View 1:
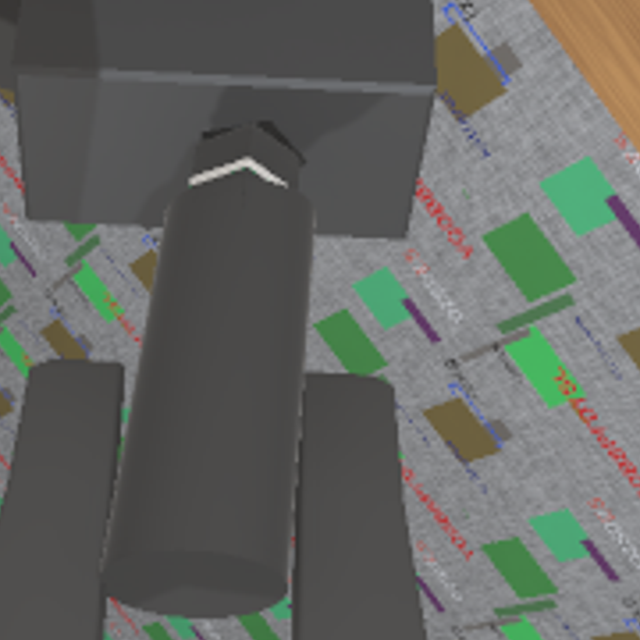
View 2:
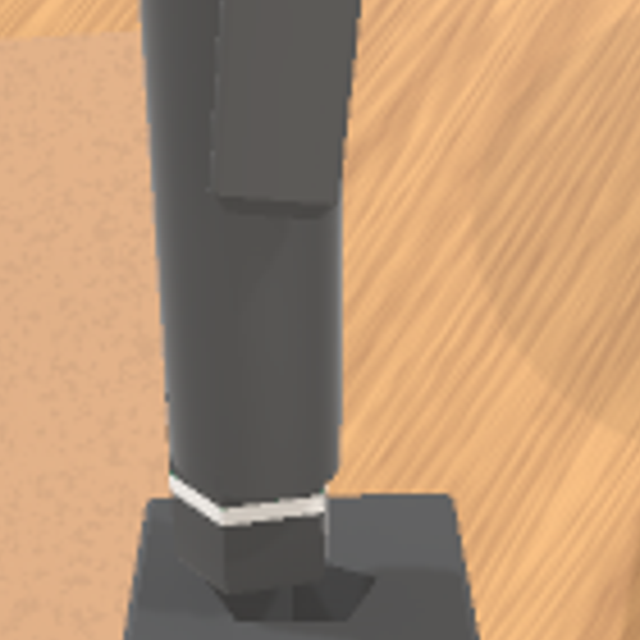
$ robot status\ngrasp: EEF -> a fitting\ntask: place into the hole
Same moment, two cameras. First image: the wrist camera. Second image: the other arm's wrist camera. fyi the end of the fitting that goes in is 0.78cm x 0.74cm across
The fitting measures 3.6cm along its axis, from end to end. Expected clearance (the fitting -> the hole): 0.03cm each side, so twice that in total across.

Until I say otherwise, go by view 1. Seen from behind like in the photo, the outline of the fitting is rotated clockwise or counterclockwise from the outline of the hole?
counterclockwise

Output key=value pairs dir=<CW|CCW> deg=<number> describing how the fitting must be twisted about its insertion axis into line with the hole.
dir=CW deg=15

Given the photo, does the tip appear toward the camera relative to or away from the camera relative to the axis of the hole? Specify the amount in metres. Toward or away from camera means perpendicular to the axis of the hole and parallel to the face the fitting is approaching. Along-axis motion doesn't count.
toward, 0.002 m

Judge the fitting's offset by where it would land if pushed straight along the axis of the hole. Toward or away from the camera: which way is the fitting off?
Toward the camera

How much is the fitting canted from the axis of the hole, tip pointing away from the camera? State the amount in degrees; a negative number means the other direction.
1

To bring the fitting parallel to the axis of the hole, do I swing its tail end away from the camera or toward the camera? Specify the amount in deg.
away, 1°

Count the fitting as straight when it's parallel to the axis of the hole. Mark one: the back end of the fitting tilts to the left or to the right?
left
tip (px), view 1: (247, 160)
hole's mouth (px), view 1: (248, 159)
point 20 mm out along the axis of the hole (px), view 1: (239, 372)
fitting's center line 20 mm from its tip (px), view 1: (219, 374)
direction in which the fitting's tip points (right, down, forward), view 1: [0.12, -0.81, 0.58]
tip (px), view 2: (258, 559)
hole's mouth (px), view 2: (292, 590)
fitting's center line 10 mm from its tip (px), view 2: (251, 363)
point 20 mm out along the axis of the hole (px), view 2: (288, 173)
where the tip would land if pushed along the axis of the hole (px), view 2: (258, 591)
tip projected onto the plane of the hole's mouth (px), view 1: (247, 144)

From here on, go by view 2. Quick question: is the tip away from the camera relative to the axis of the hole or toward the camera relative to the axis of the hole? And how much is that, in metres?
0.000 m
